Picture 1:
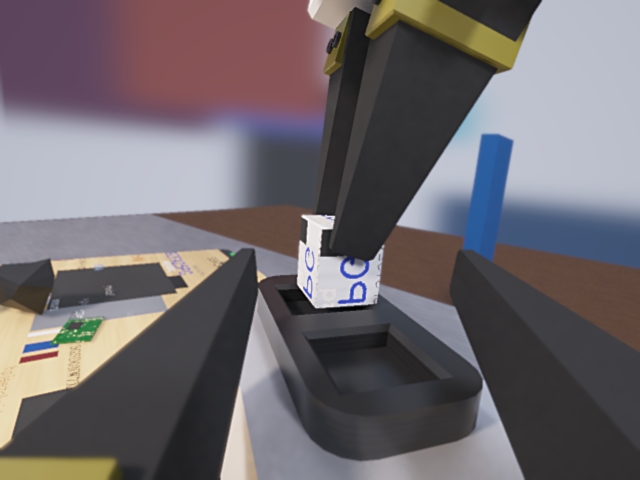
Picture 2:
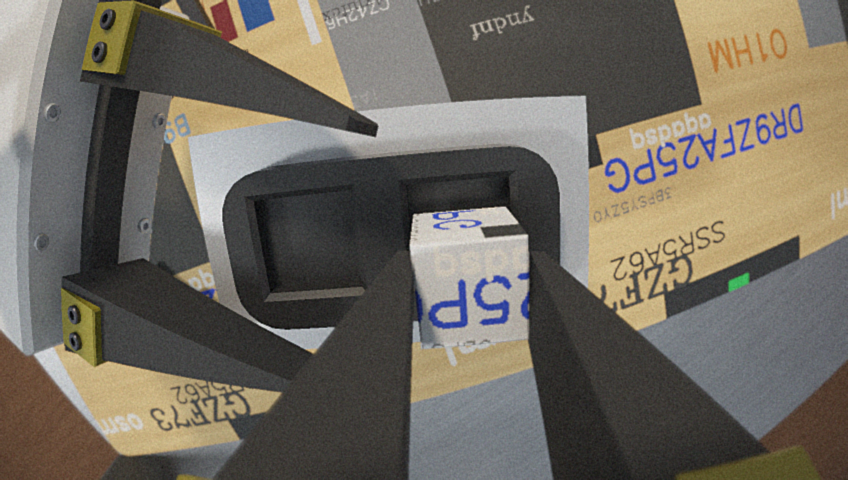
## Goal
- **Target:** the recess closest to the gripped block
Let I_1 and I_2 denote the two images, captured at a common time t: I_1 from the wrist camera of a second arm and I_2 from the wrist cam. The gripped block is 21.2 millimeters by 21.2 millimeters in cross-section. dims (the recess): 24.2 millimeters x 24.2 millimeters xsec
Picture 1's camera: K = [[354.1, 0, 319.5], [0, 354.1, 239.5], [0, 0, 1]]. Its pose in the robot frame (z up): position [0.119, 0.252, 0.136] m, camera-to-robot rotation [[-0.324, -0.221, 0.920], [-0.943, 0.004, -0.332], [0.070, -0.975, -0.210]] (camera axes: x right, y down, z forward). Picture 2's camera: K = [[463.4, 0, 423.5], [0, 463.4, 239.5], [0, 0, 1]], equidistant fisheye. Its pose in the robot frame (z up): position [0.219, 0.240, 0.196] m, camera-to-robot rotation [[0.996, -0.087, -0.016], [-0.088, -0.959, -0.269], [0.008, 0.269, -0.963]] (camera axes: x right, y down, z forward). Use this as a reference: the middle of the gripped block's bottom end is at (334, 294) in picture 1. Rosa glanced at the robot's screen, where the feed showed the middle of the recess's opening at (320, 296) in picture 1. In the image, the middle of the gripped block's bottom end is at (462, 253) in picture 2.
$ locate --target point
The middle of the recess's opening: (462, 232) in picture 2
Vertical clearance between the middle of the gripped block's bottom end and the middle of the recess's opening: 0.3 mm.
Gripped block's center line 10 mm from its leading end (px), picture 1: (337, 267)
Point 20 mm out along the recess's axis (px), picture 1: (324, 238)
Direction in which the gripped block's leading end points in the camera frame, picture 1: [-0.07, 0.97, 0.22]
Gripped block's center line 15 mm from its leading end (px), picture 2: (468, 275)
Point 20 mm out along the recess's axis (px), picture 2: (471, 258)
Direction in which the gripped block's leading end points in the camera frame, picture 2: [0.00, -0.27, 0.96]
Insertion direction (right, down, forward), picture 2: [-0.01, -0.27, 0.96]
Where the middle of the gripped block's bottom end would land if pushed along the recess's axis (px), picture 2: (462, 253)
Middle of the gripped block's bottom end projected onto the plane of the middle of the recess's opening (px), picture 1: (334, 295)
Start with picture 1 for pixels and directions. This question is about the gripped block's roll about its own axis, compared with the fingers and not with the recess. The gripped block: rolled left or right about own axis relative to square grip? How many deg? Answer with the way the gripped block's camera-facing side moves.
5° right
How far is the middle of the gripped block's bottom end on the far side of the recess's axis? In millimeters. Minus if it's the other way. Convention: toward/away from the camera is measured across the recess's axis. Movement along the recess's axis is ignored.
1.7
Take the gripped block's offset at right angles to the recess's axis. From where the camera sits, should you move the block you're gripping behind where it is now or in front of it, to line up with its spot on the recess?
In front
